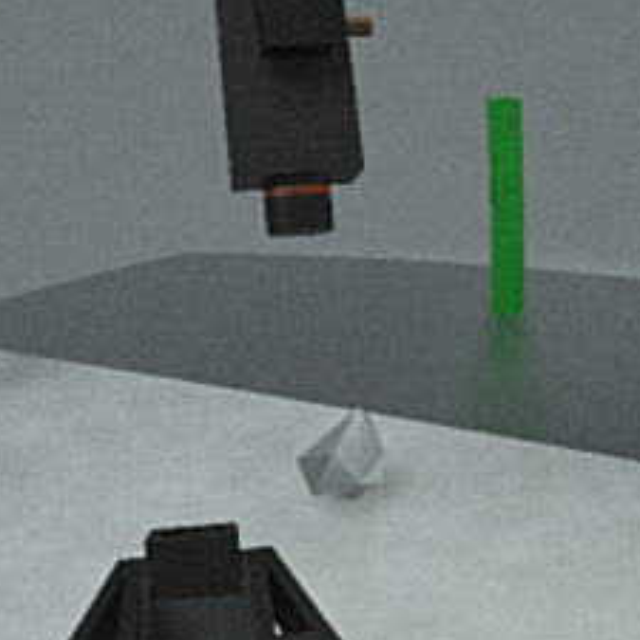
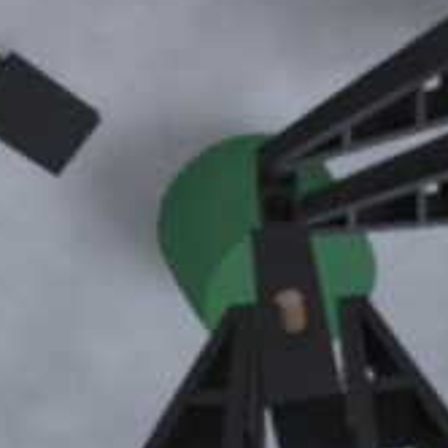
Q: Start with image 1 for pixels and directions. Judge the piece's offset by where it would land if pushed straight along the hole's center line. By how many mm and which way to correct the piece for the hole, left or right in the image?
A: 23 mm left

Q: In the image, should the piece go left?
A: Yes

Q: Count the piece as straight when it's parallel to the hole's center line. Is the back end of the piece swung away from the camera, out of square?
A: No
